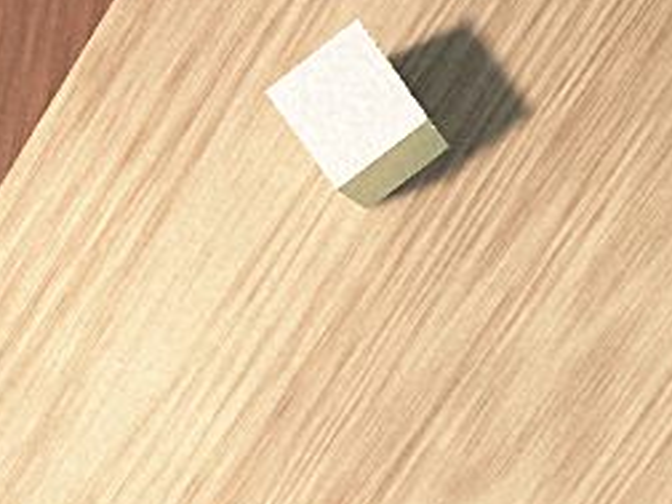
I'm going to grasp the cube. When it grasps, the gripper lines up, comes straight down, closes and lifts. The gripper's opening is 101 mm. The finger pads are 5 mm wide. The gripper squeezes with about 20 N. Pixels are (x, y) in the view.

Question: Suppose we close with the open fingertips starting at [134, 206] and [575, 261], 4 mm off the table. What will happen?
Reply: The fingers miss it, and close on air.
